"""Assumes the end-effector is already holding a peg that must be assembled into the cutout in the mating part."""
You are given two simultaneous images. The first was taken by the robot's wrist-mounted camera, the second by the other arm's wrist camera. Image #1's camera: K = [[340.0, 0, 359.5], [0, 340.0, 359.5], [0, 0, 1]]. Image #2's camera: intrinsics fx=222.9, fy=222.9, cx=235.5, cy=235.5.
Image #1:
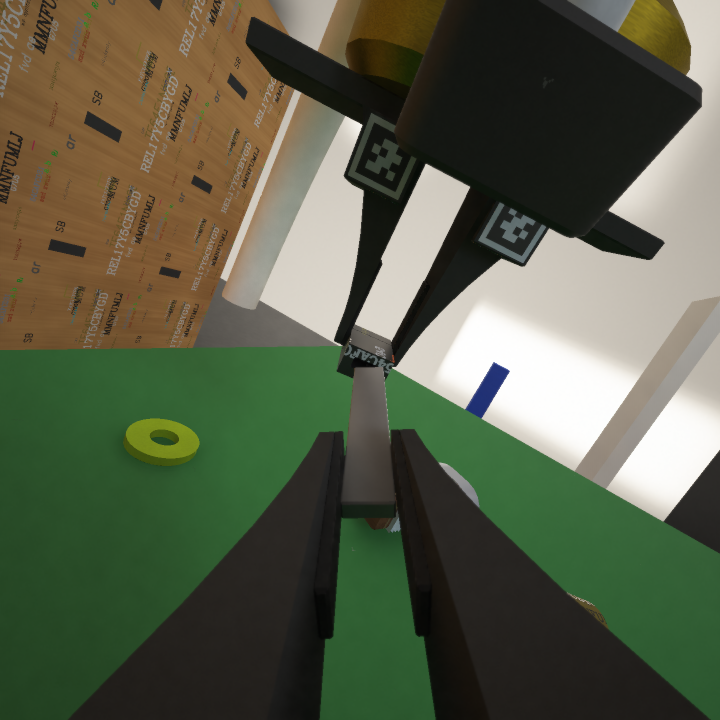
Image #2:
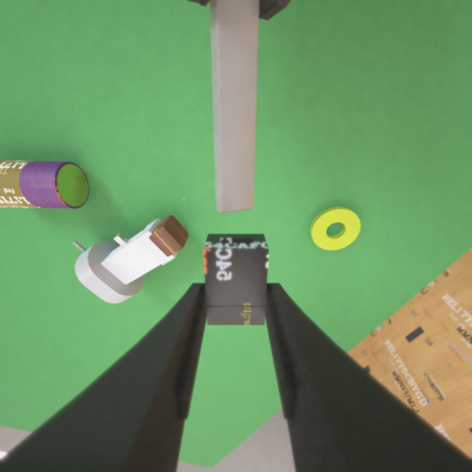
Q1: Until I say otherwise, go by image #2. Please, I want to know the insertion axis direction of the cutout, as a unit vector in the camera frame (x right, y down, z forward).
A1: [0.00, 0.93, 0.36]
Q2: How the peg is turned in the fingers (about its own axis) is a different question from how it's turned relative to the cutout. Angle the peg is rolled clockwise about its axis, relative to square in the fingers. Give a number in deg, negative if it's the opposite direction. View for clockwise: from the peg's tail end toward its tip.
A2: 0
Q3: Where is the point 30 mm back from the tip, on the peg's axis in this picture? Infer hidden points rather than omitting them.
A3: x=234, y=61
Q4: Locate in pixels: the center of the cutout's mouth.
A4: x=235, y=240
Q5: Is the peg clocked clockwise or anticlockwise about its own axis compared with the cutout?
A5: Anticlockwise
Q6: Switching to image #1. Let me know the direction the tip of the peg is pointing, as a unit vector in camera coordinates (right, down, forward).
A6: [0.03, -0.37, 0.93]
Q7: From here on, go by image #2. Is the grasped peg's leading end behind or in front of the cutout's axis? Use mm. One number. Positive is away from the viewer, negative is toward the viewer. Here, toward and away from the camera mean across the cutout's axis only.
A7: -2.6
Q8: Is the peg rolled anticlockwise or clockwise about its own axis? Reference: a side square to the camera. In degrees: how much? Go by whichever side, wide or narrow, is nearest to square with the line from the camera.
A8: Anticlockwise, 26°
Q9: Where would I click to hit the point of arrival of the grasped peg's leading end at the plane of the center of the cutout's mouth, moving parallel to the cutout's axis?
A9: x=235, y=244
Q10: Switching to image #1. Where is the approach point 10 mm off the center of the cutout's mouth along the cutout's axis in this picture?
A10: x=364, y=380
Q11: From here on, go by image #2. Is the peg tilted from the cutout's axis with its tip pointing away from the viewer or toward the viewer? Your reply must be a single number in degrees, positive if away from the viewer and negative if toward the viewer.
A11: 0
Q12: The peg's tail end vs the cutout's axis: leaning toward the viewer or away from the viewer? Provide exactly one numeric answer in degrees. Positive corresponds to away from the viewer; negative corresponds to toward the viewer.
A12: 0
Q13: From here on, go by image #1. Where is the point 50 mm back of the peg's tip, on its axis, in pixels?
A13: x=368, y=493
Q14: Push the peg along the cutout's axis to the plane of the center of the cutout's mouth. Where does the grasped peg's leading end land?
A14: x=369, y=360
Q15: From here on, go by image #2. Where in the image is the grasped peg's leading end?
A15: x=235, y=210
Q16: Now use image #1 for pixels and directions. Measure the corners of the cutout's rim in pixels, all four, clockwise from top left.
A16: x=354, y=356, x=380, y=367, x=375, y=377, x=349, y=366
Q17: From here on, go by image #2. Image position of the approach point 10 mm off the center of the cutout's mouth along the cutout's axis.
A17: x=235, y=204
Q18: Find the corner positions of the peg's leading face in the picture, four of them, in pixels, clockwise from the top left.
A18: x=215, y=210, x=247, y=206, x=254, y=209, x=221, y=213
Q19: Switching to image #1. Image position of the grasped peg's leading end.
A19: x=369, y=372
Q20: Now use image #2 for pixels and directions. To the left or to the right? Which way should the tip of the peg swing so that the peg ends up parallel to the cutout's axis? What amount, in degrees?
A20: 0°
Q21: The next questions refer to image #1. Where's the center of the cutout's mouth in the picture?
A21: x=365, y=367
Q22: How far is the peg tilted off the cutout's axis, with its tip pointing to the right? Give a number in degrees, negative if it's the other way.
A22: 0
